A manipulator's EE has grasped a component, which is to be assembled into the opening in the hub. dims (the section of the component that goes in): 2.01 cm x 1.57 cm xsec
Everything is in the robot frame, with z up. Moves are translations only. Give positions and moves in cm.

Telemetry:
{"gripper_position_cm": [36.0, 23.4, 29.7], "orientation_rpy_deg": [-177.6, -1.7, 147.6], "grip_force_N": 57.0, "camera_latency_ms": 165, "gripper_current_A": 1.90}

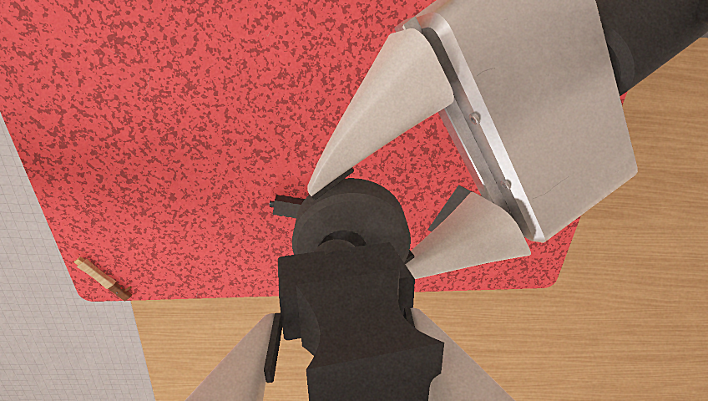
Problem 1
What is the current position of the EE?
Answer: [36.0, 23.4, 29.7]
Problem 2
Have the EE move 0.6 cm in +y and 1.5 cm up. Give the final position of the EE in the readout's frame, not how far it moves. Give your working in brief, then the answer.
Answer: Now at [36.0, 23.4, 29.7]
Move by [0.0, 0.6, 1.5]
x: 36.0 + 0.0 = 36.0
y: 23.4 + 0.6 = 24.0
z: 29.7 + 1.5 = 31.2
=> [36.0, 24.0, 31.2]
